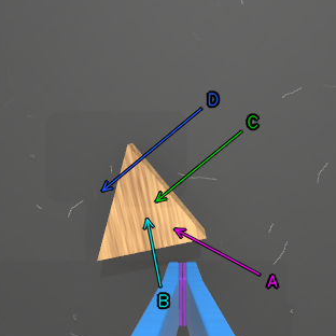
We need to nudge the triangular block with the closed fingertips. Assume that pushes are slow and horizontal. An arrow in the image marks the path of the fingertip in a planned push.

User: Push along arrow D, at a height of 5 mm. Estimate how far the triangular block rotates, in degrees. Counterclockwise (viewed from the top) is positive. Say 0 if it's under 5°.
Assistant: 60
